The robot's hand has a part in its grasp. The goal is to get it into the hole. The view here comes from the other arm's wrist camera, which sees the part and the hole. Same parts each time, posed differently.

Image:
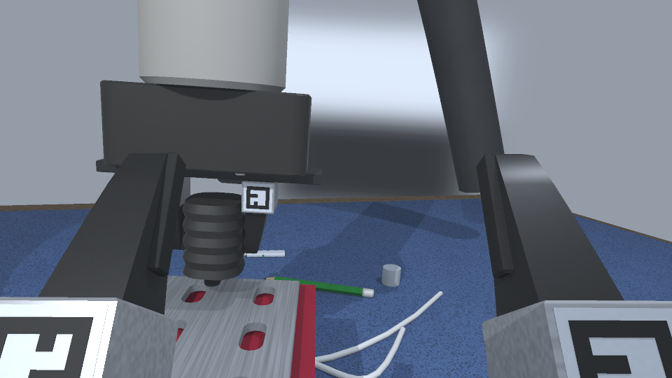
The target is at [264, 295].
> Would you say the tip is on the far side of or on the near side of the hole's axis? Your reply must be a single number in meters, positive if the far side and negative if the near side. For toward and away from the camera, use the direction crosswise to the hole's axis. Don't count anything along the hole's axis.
0.0075

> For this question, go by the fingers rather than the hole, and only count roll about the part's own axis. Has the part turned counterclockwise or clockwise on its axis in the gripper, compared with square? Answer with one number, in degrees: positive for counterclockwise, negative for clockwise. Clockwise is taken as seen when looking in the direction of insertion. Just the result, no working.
0

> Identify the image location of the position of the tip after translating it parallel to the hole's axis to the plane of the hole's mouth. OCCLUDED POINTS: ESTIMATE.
[215, 291]

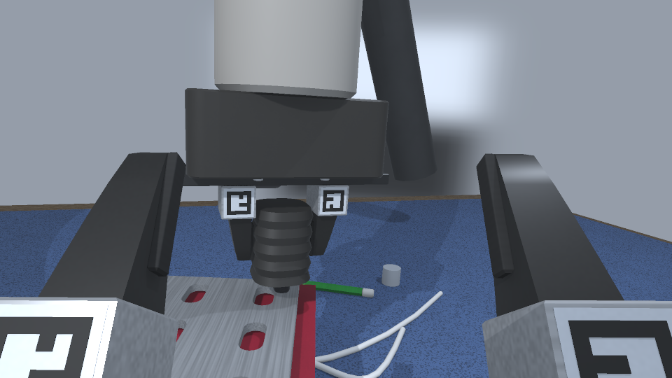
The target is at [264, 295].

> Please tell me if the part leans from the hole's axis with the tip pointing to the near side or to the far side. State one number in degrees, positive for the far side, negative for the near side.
0

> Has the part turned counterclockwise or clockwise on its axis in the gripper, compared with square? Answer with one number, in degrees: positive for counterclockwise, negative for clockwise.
0

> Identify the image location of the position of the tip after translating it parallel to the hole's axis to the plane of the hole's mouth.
[279, 295]

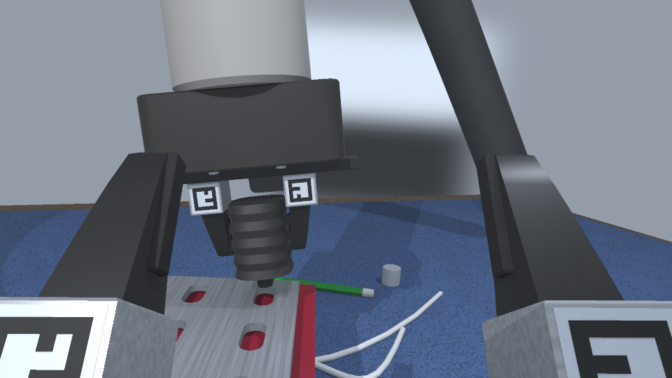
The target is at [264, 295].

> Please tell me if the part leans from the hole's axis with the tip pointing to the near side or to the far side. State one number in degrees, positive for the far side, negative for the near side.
-5

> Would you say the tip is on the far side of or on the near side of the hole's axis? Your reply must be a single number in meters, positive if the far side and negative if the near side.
0.0002

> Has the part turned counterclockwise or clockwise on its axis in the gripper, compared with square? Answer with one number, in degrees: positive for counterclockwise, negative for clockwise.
0

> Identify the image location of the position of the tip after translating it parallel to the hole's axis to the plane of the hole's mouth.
[266, 295]

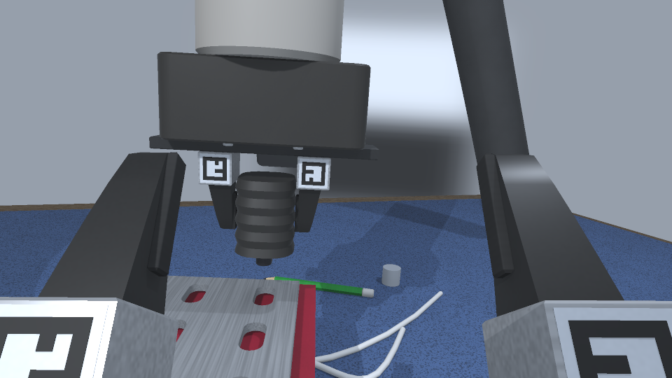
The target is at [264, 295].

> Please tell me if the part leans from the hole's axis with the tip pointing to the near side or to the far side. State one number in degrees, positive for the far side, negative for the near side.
0

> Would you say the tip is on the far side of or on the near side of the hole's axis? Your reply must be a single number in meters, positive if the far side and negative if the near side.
0.0000

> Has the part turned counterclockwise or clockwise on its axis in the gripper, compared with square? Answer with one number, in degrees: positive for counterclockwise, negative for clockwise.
0

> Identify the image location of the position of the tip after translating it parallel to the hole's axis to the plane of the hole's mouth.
[264, 295]

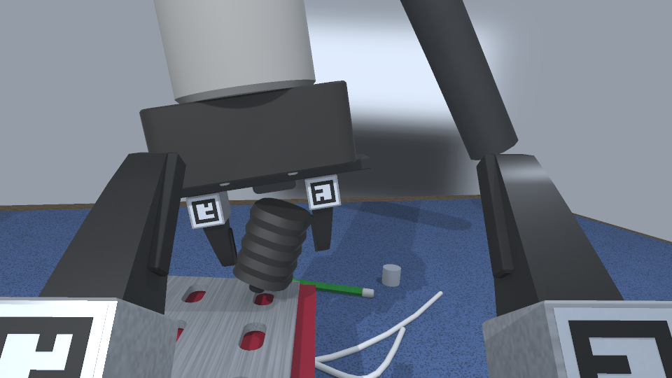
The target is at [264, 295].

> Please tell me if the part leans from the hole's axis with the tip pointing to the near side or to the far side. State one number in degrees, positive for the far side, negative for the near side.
3

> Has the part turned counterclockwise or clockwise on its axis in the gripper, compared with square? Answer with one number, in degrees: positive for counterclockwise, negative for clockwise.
-17

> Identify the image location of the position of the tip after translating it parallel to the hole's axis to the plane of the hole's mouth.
[260, 295]

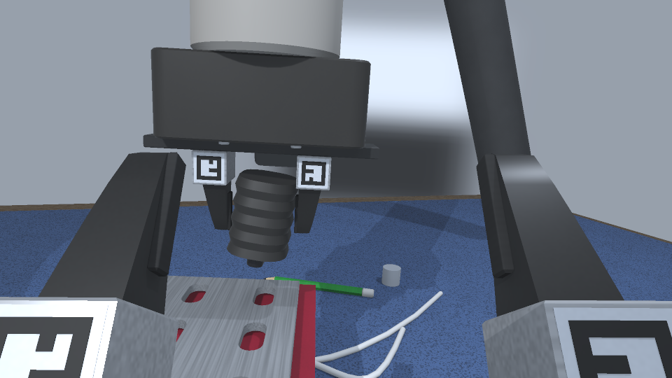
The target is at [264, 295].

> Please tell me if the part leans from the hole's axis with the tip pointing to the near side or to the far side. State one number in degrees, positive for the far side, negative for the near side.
1

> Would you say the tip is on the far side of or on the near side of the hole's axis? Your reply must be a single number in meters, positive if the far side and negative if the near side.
-0.0048

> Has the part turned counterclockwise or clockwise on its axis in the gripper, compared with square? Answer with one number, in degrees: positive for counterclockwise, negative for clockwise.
-3

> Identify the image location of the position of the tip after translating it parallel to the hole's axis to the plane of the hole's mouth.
[256, 299]
